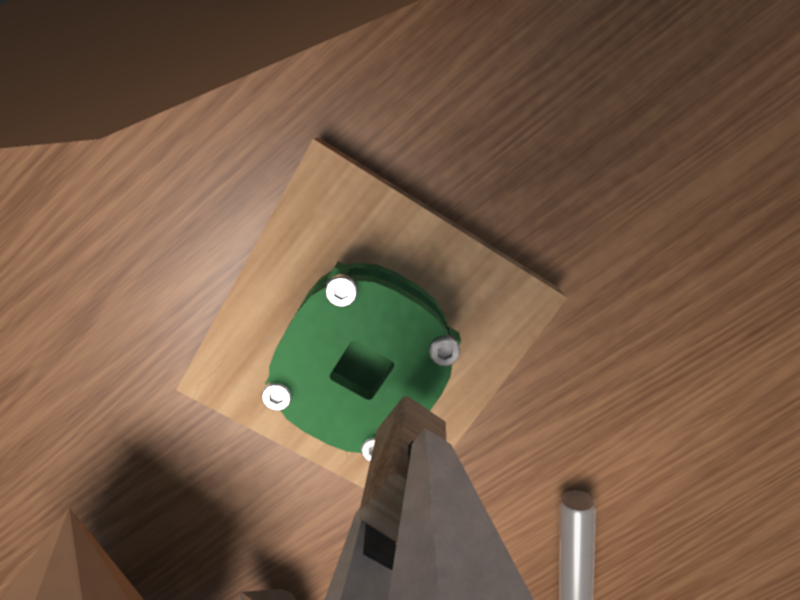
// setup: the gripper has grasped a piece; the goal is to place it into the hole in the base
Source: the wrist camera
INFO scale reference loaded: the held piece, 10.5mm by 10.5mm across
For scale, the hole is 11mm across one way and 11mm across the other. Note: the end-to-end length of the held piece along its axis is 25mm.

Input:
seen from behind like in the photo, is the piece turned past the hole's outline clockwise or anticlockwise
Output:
clockwise
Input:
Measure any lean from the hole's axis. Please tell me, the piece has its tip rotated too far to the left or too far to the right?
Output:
Too far to the right.
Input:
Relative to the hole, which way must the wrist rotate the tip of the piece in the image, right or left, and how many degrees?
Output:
Left, 4 degrees
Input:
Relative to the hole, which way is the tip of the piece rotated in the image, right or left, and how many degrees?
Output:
Right, 4 degrees
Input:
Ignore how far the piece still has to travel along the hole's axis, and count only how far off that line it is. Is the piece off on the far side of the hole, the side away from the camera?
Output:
Yes
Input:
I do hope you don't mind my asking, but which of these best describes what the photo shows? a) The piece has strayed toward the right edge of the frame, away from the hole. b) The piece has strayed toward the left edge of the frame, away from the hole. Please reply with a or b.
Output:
a
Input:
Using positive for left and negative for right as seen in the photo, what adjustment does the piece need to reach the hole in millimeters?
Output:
+11 mm
